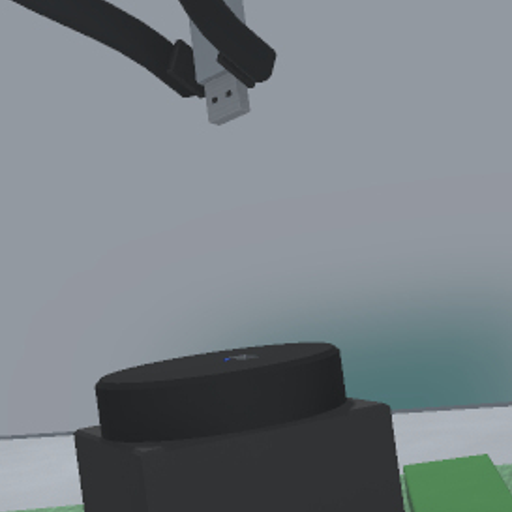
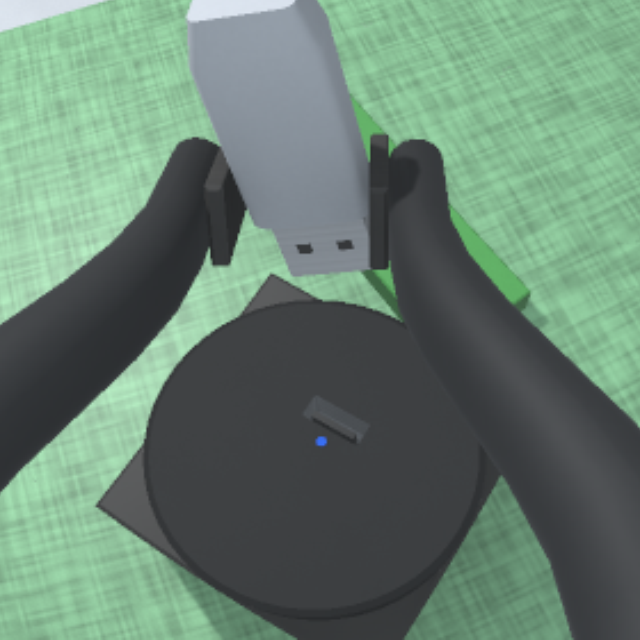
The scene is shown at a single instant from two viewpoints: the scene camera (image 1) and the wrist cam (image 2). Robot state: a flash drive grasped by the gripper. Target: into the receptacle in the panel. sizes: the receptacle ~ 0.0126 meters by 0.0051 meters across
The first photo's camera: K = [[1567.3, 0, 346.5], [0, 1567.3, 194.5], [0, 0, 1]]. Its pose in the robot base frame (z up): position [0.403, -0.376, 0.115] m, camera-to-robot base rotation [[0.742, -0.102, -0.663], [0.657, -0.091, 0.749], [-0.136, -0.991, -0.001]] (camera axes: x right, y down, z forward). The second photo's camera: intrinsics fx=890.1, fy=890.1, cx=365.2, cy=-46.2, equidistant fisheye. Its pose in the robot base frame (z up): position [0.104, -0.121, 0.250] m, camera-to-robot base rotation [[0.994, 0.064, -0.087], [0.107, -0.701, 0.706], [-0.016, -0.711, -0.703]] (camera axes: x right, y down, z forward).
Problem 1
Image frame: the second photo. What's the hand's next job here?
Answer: Tilt the flash drive's top 9 degrees right and 16 degrees toward the camera, pivoting on its tip. Turn it 30 degrees clockwise, as seen from its top. Move the flash drive 3.5 mm left and 3.8 mm toward the camera. Then guide it straight in.
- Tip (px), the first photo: (229, 117)
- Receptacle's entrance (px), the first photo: (244, 357)
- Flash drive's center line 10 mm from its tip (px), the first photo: (225, 84)
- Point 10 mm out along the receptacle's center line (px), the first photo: (239, 321)
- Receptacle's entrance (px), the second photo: (336, 420)
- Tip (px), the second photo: (336, 261)
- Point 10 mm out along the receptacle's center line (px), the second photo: (333, 406)
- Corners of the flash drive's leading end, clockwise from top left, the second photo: (294, 252), (380, 244), (379, 269), (291, 278)
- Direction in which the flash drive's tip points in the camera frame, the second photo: [0.21, 0.85, 0.49]
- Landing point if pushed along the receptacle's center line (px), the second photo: (350, 400)
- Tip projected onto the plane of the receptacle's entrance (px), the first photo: (262, 354)
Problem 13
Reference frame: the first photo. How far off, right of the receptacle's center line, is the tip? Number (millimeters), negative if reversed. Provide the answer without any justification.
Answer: 4.9
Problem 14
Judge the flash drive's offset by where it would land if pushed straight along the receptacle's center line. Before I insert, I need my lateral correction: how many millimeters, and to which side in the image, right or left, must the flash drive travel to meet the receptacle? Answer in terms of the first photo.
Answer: 4.9 mm, left
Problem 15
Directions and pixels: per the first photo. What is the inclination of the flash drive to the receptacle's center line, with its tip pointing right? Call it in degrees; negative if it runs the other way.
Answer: -1
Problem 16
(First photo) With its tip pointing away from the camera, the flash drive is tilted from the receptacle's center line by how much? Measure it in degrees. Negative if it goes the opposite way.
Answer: -18
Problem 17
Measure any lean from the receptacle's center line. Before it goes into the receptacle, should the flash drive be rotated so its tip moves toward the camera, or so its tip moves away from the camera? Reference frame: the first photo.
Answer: It should be rotated so its tip moves away from the camera.
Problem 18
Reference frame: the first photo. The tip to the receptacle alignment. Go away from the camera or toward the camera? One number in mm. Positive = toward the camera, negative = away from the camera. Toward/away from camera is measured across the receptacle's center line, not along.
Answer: 1.4
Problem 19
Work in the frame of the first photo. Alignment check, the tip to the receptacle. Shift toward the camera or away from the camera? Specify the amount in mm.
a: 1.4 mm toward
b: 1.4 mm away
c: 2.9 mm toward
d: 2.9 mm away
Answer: a
